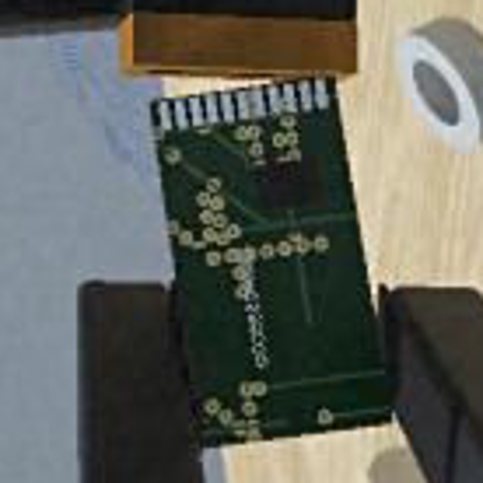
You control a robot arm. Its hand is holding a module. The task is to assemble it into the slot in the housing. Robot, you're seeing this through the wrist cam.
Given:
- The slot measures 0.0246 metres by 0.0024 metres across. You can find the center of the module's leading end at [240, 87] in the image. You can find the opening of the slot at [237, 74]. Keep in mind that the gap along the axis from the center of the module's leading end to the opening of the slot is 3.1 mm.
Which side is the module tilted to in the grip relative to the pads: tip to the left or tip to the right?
Left
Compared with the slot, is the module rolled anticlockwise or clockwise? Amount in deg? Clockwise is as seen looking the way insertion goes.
Anticlockwise, 11°
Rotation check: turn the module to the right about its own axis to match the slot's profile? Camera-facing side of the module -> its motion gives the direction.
Yes
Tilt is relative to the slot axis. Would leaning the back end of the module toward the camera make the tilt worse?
No
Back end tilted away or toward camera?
away
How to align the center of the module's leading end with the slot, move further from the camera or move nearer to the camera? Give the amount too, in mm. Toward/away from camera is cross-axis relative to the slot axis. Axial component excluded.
Hard to tell from this view: somewhere between 2 mm further and 14 mm further. I'd look again from closer, or from another side.
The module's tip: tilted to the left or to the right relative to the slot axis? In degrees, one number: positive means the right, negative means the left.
-8
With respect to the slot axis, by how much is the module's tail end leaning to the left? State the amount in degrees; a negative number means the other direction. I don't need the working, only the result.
-8
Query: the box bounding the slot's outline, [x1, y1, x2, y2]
[146, 69, 329, 79]
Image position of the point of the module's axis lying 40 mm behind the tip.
[291, 404]
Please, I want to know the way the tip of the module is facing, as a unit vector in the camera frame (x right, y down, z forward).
[-0.14, -0.98, 0.11]
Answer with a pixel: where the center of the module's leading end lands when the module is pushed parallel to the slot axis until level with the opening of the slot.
[239, 64]
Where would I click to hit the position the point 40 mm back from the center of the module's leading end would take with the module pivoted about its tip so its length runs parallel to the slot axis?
[246, 410]
